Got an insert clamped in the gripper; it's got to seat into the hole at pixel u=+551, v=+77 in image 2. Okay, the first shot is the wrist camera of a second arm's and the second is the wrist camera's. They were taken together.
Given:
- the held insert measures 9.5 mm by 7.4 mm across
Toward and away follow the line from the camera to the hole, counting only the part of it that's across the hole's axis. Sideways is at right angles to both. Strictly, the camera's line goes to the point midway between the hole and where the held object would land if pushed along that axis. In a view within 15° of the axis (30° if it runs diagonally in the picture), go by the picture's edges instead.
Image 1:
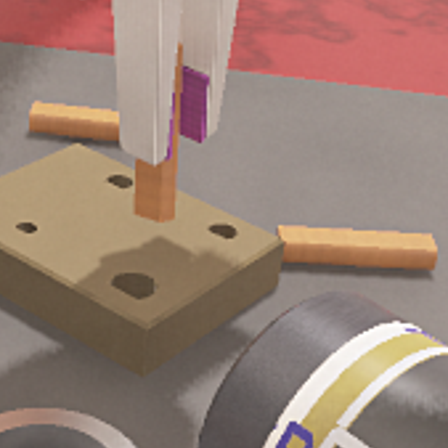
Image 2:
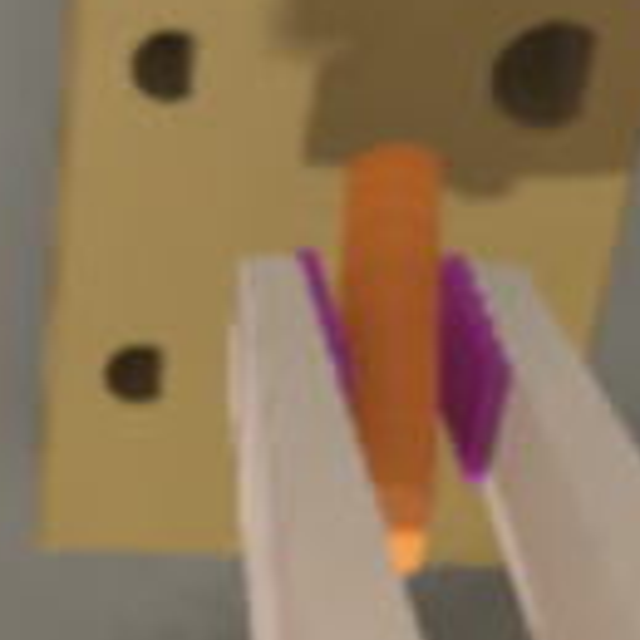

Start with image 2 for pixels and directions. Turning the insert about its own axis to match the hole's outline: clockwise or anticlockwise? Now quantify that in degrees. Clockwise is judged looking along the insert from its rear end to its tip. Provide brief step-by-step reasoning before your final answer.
Across its tip, its midline runs from (356, 182) to (444, 194)
Matched to the hole, that would run from (356, 183) to (444, 193)
So it's rolled about 1° clockwise
Final answer: 1 degree anticlockwise

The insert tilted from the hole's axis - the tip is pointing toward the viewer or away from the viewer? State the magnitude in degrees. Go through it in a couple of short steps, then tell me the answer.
Tip at (400, 188)
30 mm back along its center line: (391, 435)
If it were straight, that would be at (460, 391)
The difference has a component of 25.3 px away from the viewer
At about 10.64 px/mm, that's 25.3 / 10.64 = 2.4 mm
Its rear end leans asin(2.4 / 30) = 5° that way, so its tip points toward the viewer
Final answer: 5 degrees toward

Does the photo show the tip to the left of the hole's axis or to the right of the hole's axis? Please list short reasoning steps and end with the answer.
Tip at (400, 188), hole at (551, 77)
Gap along the axis ≈ 9.6 mm
Pushed straight in, it lands at (384, 134)
Its miss has a component of 176.3 px to the left
Scale that way ≈ 11.82 px/mm
Offset = 176.3 / 11.82 = 14.9 mm
Final answer: Left

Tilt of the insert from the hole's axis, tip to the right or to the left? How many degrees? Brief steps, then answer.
Tip at (400, 188)
30 mm back along its center line: (391, 435)
If it were straight, that would be at (460, 391)
The difference has a component of 81.6 px to the left
At about 13.65 px/mm, that's 81.6 / 13.65 = 6.0 mm
Its rear end leans asin(6.0 / 30) = 12° that way, so its tip points to the right
Final answer: 12 degrees right
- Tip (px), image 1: (154, 215)
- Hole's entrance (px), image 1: (132, 285)
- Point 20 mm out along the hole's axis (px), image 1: (138, 207)
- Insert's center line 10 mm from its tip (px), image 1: (156, 174)
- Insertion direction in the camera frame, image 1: [-0.09, 0.89, 0.45]
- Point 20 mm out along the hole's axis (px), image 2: (603, 193)
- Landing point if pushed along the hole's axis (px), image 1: (151, 251)
